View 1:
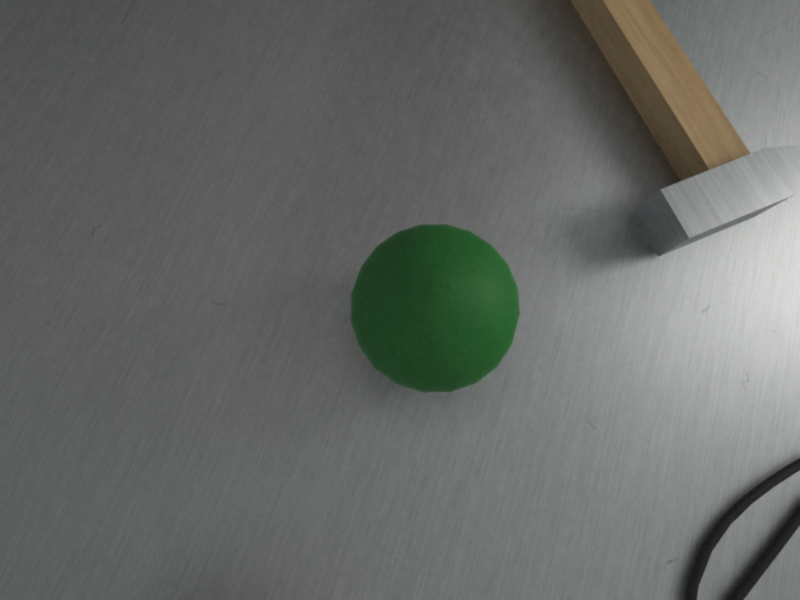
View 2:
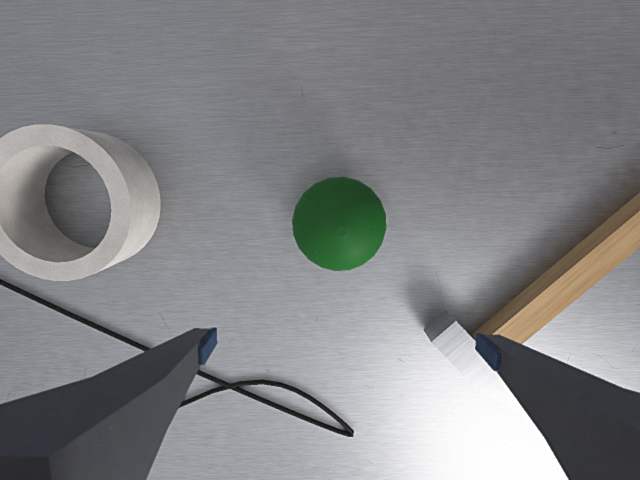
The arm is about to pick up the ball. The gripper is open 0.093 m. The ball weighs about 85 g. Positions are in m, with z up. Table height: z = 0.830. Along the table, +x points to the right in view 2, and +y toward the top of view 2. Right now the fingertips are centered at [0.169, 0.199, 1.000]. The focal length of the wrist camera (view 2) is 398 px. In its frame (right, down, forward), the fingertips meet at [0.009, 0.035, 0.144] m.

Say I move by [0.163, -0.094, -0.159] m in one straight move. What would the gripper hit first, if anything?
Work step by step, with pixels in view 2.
Path of the gripper's tip: [346, 338] to [538, 367]
Height above the table: 0.170 m to 0.011 m
After 0.226 m, a finger hits the hammer at [468, 368].
Answer: The hammer
